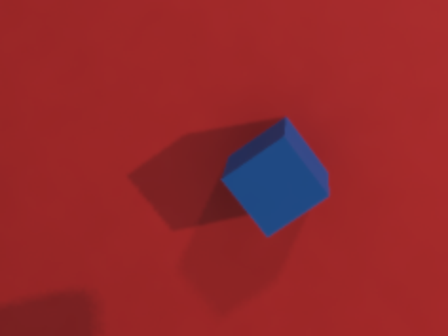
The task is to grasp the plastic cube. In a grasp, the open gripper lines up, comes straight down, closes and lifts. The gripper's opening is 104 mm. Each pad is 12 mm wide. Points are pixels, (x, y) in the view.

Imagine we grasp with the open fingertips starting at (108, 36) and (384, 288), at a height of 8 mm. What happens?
It's held firmly, and lifts cleanly.
